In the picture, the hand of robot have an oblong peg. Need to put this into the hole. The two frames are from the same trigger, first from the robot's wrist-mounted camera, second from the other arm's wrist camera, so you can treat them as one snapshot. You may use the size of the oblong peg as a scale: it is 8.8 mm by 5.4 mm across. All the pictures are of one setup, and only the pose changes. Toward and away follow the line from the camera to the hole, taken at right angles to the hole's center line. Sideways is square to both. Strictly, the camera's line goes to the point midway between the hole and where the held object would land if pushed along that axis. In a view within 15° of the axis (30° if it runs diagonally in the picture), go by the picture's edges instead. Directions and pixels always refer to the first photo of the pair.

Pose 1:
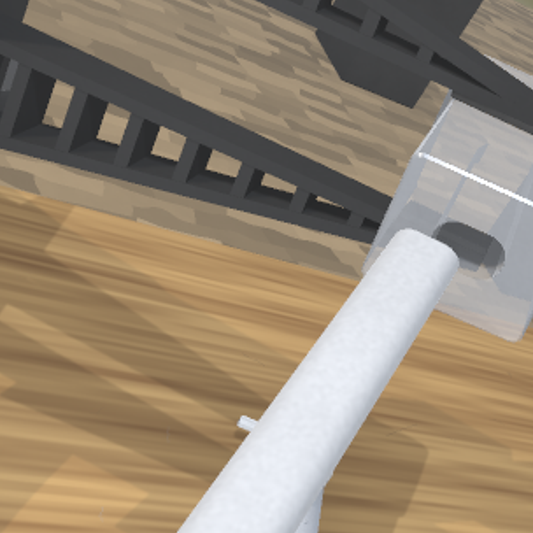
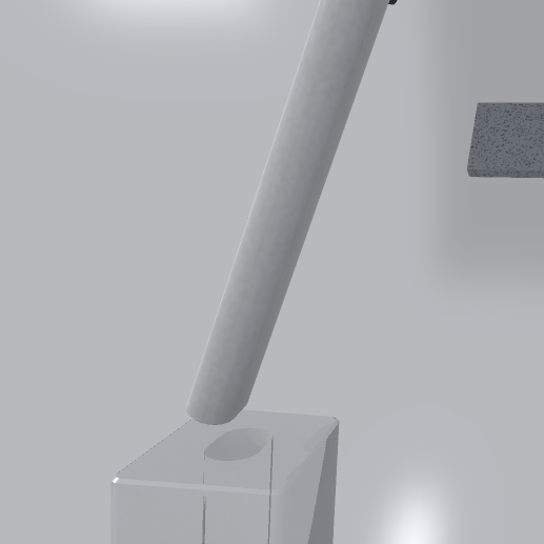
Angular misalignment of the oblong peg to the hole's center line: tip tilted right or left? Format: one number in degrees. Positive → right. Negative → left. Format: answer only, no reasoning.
+5.3
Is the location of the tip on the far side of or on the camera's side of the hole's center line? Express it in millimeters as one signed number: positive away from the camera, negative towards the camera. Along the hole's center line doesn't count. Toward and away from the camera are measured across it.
-0.8
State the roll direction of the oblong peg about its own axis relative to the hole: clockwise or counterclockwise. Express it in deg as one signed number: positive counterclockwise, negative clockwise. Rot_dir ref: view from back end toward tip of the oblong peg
+1.6
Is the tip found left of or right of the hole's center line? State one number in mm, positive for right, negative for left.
-4.5
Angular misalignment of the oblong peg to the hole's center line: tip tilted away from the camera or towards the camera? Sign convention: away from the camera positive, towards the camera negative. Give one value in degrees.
-18.1
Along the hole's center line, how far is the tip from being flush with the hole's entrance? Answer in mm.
6.6 mm

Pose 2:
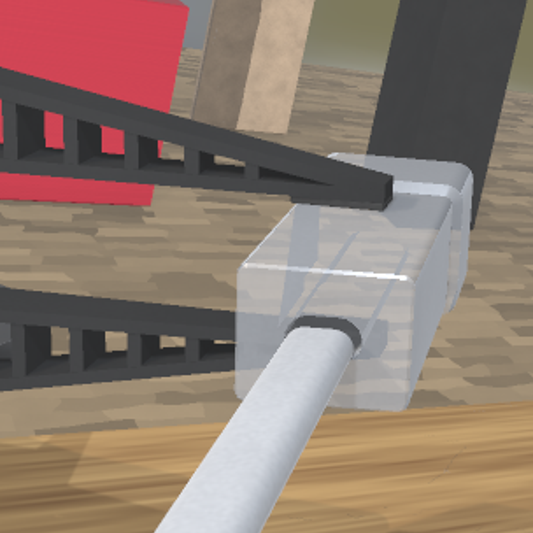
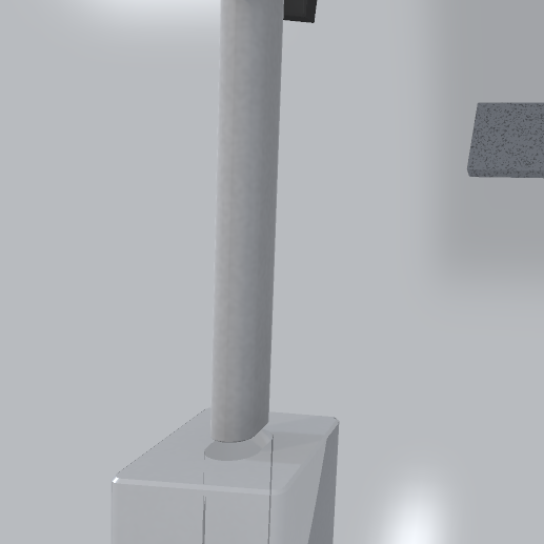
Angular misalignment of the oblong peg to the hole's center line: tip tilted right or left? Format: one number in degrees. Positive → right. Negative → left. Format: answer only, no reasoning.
0.0
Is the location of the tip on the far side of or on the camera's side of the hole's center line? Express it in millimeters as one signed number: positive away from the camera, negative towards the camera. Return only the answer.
0.0
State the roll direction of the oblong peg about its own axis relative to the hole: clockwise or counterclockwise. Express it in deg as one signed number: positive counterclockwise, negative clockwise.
0.0
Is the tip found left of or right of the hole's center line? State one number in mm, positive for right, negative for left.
0.0
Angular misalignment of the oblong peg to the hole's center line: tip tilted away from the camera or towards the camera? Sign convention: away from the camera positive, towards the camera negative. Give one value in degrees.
0.0
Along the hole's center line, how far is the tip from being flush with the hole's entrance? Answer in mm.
1.9 mm

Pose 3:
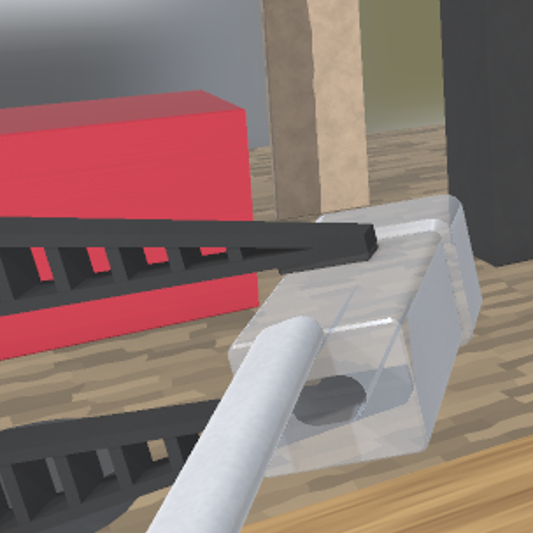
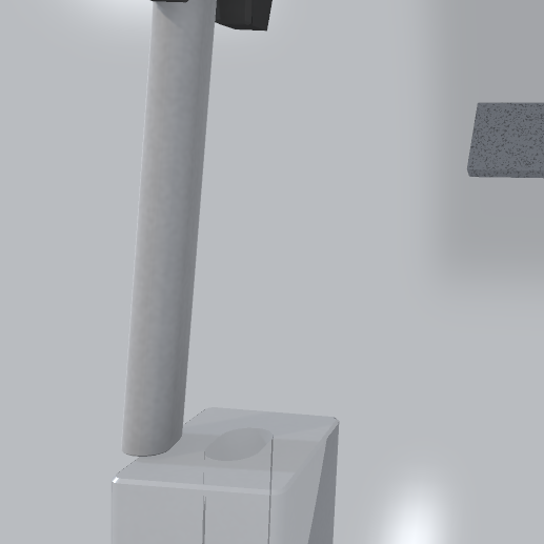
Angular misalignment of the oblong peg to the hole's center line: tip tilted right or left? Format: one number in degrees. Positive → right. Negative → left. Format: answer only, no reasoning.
-3.6
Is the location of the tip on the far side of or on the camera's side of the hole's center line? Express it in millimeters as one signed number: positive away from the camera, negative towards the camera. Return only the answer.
-5.4
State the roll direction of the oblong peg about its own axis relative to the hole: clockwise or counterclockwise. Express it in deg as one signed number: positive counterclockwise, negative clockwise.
+10.7
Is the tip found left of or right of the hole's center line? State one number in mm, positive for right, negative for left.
-8.3
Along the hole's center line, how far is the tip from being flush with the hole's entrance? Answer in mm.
0.4 mm
